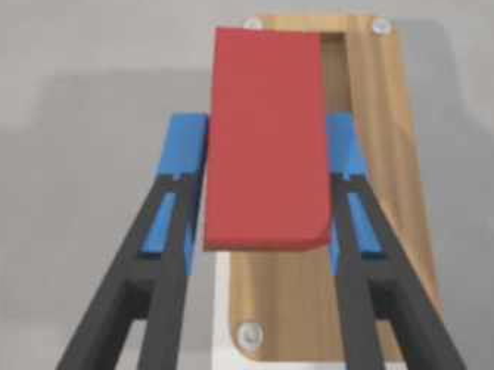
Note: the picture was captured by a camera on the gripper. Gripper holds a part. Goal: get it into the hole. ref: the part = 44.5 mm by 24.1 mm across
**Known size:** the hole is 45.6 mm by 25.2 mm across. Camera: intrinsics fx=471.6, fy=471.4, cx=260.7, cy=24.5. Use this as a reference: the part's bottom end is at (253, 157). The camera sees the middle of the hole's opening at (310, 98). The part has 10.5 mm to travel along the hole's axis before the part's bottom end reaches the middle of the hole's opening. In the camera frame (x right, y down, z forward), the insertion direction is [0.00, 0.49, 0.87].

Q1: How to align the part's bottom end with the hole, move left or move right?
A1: Right
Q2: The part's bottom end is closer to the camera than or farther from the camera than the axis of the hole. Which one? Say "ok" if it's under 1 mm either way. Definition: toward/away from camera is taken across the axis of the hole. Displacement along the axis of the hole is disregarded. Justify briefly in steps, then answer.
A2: Bottom at (253, 157), hole at (310, 98)
Gap along the axis ≈ 10.5 mm
Pushed straight in, it lands at (254, 166)
Its miss has a component of 76.2 px closer to the camera
Scale that way ≈ 3.37 px/mm
Offset = 76.2 / 3.37 = 22.6 mm
So: Closer
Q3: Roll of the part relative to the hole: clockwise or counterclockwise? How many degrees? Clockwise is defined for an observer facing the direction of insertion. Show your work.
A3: Across its bottom, its midline runs from (209, 156) to (296, 159)
Matched to the hole, that would run from (209, 156) to (296, 159)
So it's rolled about 0°
So: 0°
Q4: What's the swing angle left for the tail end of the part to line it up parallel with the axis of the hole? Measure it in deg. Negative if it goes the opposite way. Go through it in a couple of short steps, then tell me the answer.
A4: Bottom at (253, 157)
30 mm back along its center line: (269, 123)
If it were straight, that would be at (251, 122)
The difference has a component of 17.2 px right
At about 4.86 px/mm, that's 17.2 / 4.86 = 3.5 mm
Its tail end leans asin(3.5 / 30) = 7° that way, so its bottom points left
So: 7
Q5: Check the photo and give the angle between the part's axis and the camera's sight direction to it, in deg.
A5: 14
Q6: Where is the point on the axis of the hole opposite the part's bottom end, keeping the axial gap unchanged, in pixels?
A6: (313, 85)
